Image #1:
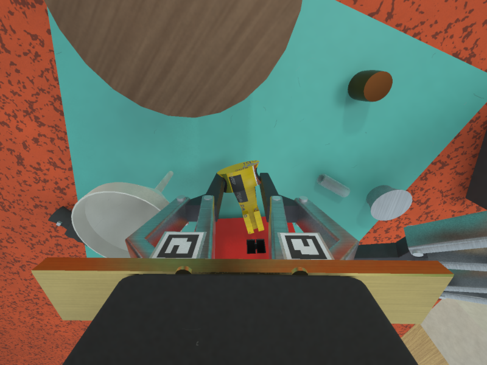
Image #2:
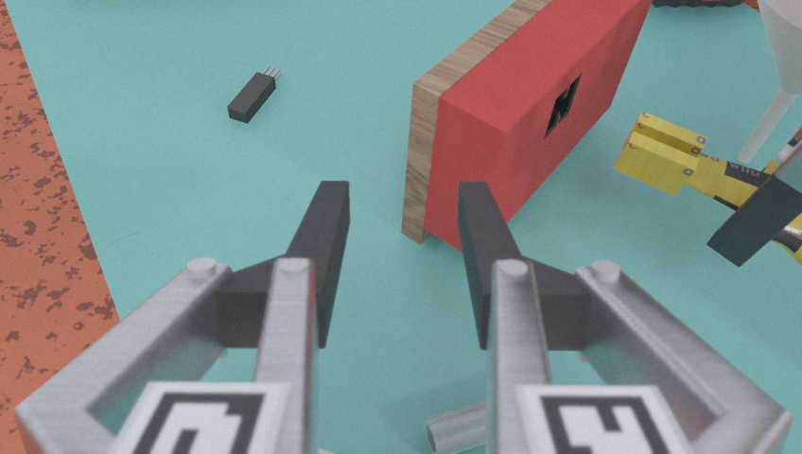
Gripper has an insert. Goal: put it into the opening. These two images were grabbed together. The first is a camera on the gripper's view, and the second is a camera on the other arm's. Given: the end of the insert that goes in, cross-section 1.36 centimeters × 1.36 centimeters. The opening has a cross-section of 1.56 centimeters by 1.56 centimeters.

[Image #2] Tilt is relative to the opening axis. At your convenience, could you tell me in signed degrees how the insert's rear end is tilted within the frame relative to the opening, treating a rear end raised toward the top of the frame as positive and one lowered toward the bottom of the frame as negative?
+4°
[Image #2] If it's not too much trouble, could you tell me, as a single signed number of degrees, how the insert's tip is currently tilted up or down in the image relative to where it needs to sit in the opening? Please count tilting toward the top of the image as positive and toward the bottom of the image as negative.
-4°
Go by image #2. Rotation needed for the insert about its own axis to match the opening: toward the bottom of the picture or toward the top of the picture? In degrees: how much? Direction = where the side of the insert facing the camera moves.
7° up
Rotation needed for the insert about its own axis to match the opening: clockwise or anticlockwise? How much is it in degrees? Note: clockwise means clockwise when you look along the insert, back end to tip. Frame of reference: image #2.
7° clockwise
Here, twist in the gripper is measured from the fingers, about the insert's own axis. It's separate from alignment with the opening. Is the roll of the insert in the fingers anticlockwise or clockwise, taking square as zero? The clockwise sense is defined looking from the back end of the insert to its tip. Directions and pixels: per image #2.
Anticlockwise
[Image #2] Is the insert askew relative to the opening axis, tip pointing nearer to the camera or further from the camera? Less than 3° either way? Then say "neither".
Nearer
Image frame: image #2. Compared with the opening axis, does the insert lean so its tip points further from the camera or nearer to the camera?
Nearer
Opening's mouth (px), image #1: (255, 245)
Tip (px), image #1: (255, 227)
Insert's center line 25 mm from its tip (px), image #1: (248, 203)
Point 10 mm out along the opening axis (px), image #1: (255, 238)
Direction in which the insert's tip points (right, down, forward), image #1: [0.25, 0.87, 0.43]
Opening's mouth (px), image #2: (562, 106)
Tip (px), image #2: (627, 140)
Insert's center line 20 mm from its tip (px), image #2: (690, 167)
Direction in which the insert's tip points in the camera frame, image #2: [-0.88, -0.43, 0.19]
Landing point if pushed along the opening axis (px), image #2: (562, 107)
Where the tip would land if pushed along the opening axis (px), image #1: (255, 245)
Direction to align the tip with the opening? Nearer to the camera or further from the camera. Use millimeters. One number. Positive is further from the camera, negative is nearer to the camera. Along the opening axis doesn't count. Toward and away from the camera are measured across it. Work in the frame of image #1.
-0.5
